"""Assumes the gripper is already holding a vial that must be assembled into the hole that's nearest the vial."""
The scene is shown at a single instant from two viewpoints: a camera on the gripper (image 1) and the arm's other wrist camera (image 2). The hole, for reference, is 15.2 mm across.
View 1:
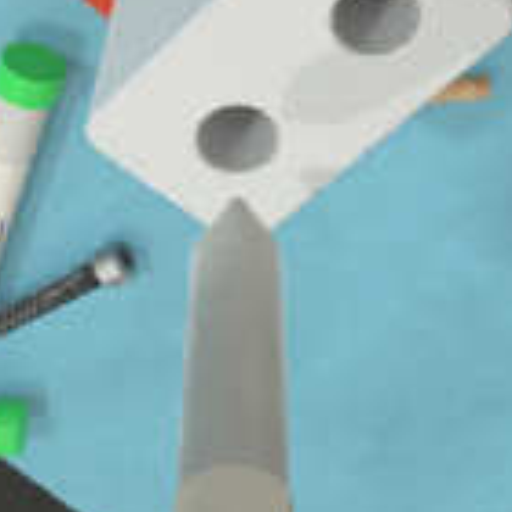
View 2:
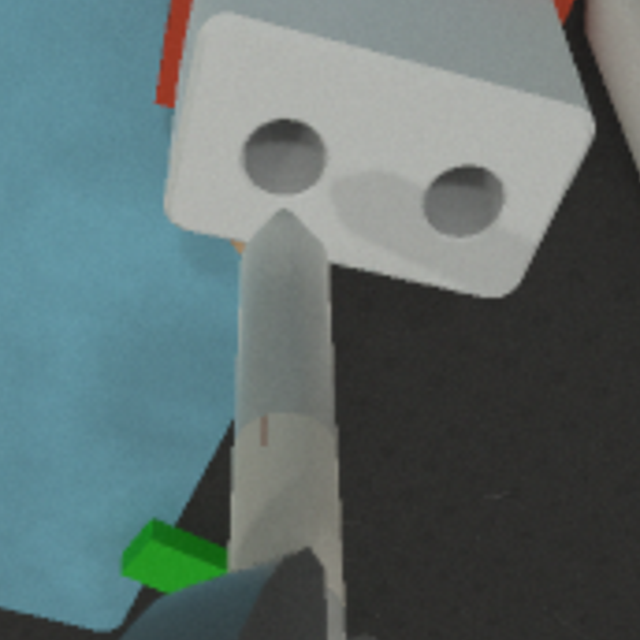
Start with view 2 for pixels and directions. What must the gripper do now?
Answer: It's lined up and straight, so push it straight in.
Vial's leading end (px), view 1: (237, 206)
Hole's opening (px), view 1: (238, 141)
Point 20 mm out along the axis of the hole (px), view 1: (237, 213)
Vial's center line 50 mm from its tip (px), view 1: (234, 456)
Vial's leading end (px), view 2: (284, 218)
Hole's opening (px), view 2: (284, 161)
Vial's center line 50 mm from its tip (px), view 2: (285, 417)
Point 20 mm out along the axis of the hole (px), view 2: (284, 224)
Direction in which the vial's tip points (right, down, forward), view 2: [-0.01, -0.77, 0.63]
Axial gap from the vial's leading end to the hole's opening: 18.0 mm
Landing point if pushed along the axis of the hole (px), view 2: (284, 161)
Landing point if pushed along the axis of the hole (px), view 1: (238, 142)
